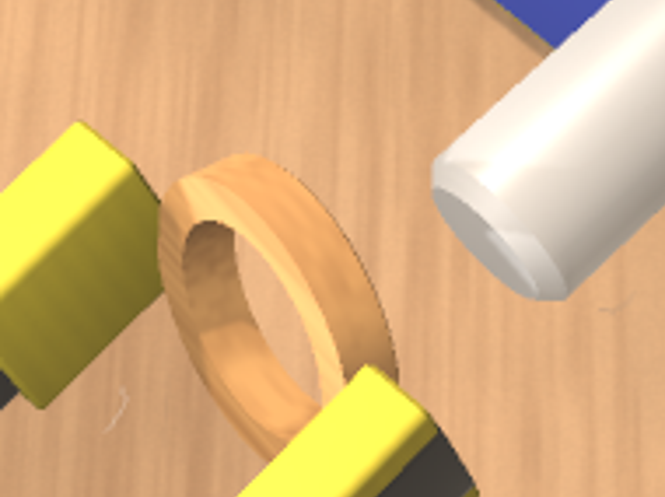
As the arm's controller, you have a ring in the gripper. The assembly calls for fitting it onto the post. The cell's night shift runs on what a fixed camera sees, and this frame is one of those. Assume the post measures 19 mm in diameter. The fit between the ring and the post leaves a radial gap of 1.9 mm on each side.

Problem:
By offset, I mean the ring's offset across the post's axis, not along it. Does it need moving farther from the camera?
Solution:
Yes.

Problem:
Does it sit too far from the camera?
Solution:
No.

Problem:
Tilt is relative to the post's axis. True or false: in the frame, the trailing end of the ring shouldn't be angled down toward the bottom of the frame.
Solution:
False

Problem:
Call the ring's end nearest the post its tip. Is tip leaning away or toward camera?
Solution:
away

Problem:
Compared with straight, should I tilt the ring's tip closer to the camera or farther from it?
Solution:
Closer to the camera.

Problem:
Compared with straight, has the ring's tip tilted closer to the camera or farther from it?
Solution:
Farther from the camera.

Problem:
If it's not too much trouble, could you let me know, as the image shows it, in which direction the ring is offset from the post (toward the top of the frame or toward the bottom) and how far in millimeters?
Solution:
Toward the top of the frame, 8 mm
